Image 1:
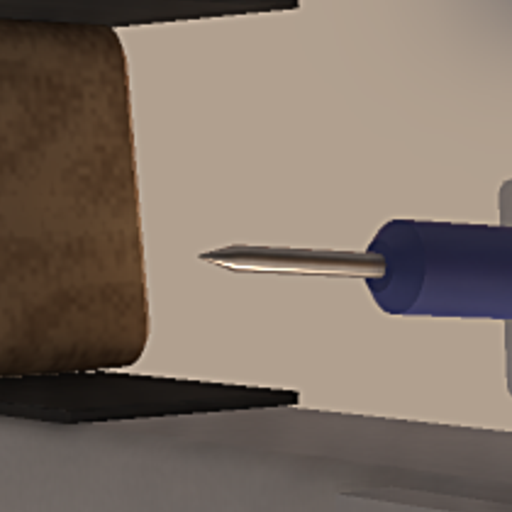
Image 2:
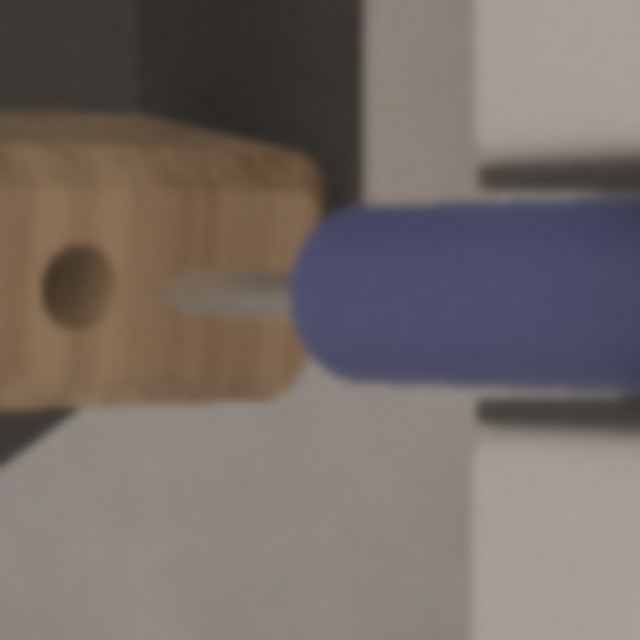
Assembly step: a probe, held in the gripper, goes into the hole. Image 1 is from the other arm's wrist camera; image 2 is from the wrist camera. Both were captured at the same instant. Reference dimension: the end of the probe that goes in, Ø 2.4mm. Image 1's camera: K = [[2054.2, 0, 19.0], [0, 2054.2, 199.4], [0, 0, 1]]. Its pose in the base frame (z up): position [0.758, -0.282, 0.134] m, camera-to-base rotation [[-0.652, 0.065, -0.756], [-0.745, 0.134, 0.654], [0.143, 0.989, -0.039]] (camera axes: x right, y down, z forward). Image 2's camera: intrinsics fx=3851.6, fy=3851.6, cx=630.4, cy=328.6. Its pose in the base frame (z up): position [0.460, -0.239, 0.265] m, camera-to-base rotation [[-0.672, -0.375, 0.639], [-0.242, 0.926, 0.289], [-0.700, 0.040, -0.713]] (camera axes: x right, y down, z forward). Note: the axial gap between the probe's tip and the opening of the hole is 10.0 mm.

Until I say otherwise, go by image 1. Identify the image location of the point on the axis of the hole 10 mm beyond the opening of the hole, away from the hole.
(189, 243)
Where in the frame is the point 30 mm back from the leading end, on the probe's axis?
(471, 270)
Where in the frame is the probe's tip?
(200, 256)
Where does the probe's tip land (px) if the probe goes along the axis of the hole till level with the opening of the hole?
(111, 258)
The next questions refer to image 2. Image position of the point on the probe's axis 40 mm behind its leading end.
(584, 295)
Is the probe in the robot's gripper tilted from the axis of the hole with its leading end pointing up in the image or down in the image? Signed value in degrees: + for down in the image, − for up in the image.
8
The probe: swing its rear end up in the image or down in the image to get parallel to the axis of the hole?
down
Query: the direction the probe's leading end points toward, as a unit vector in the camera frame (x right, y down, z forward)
[-0.59, -0.01, 0.81]
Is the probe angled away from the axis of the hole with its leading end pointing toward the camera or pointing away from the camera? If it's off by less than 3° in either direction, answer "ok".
away
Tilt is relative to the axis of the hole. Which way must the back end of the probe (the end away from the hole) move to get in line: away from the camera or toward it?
Away from the camera
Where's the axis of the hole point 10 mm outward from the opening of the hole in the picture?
(176, 317)
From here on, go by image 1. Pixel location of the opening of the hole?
(101, 244)
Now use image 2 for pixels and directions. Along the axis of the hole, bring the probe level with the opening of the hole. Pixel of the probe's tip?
(59, 264)
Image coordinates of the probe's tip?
(158, 293)
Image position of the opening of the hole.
(78, 287)
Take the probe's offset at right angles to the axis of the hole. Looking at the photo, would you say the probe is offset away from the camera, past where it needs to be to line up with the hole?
No
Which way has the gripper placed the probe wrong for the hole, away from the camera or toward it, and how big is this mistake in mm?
Toward the camera, 1.6 mm.
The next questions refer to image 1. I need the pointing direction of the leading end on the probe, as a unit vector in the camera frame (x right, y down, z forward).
[-0.89, -0.06, -0.44]
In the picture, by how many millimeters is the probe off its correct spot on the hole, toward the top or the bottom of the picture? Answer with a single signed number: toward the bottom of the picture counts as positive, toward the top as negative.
+1.2 mm
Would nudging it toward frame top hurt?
No
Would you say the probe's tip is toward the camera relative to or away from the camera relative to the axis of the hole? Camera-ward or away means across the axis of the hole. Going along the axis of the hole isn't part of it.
toward
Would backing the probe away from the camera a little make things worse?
No
